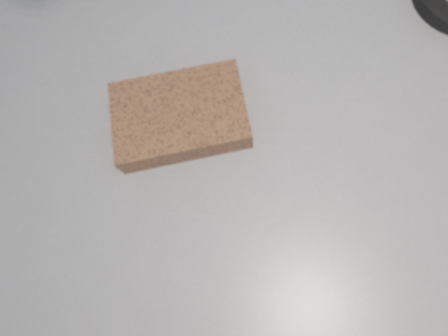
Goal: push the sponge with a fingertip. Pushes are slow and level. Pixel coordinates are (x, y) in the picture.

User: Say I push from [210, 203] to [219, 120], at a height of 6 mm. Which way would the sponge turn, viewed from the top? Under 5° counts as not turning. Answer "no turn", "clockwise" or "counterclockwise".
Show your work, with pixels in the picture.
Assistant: In the picture, it goes mostly up.
The center of mass is at [180, 115]. Projected to the push's height, it's at [182, 119].
The push's line passes right of the center of mass.
Pushing up, right of the center of mass, turns it counterclockwise.
Answer: counterclockwise
